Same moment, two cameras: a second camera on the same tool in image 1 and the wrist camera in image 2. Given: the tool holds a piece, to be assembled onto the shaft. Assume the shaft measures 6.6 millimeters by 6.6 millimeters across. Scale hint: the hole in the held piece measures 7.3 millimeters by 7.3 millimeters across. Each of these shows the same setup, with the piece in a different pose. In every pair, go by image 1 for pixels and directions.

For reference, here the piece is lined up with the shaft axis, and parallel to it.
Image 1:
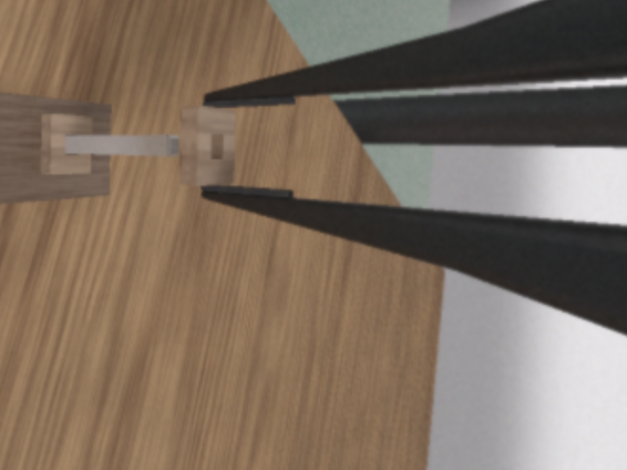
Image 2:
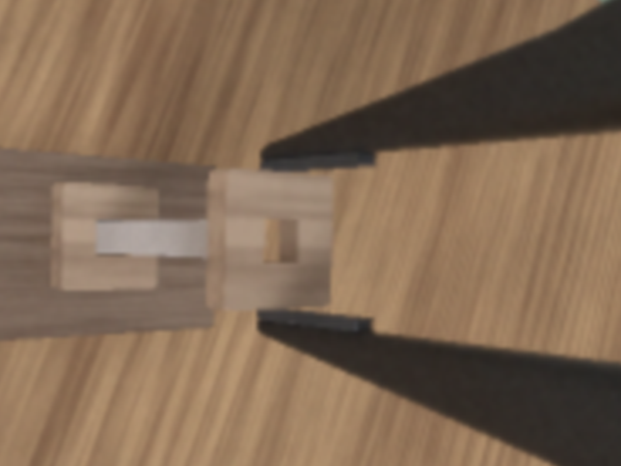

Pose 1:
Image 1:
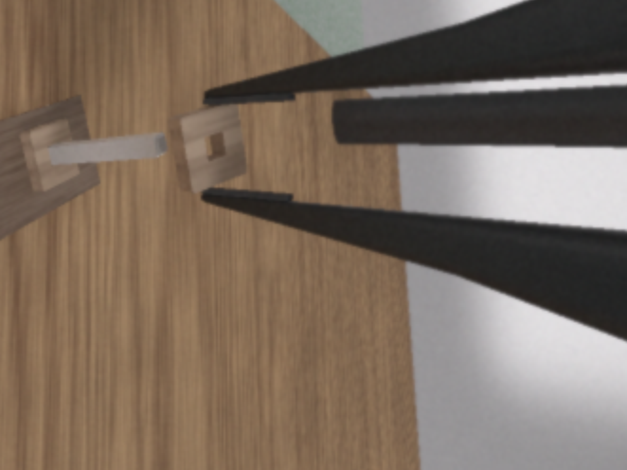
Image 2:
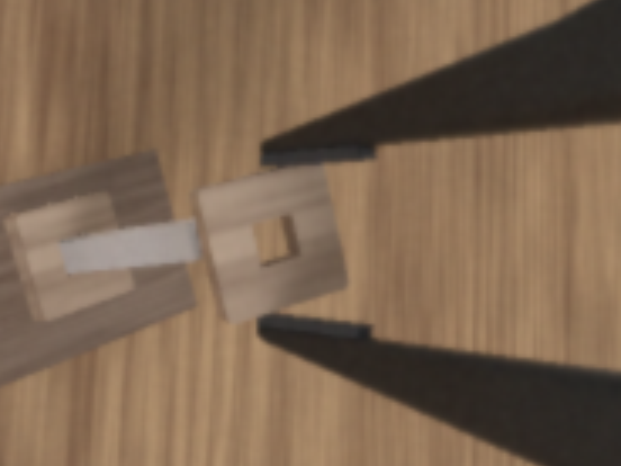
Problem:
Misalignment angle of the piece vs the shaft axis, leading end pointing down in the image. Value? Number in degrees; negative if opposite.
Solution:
-6

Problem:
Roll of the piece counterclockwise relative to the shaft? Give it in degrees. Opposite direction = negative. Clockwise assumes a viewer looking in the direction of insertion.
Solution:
-1

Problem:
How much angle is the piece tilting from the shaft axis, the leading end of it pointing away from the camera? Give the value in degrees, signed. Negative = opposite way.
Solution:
21

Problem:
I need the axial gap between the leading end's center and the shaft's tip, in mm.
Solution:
11

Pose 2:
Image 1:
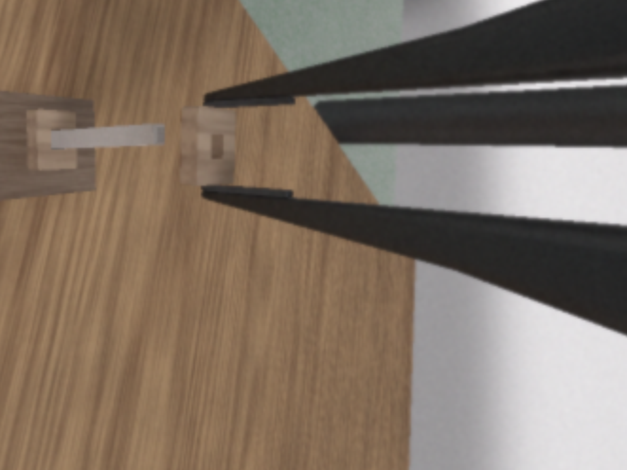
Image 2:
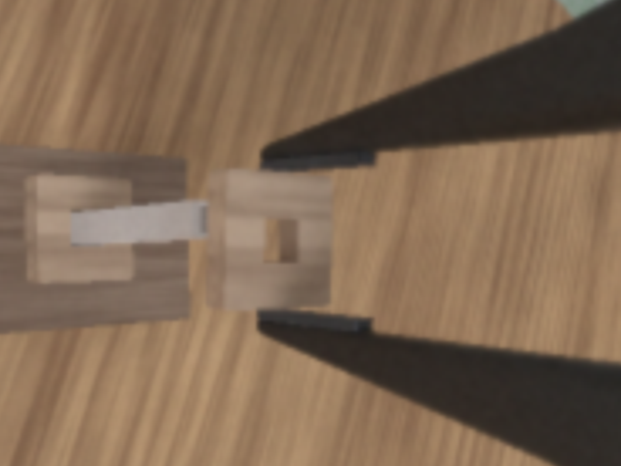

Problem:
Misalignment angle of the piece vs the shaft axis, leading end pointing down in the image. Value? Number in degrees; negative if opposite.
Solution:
-2

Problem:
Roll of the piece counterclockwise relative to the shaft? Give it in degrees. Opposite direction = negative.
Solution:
-1

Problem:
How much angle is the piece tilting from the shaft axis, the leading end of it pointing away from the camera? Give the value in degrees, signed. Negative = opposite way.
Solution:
3

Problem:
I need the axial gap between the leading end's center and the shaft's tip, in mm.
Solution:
12
